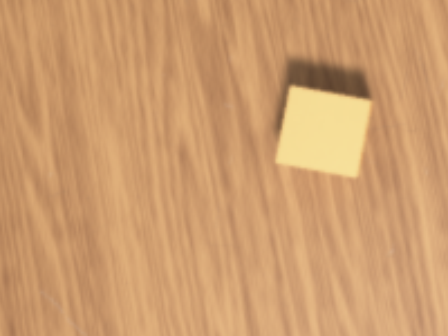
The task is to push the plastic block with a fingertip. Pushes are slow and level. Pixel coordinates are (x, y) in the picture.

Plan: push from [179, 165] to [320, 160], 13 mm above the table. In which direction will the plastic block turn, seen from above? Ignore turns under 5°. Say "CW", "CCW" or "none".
CCW
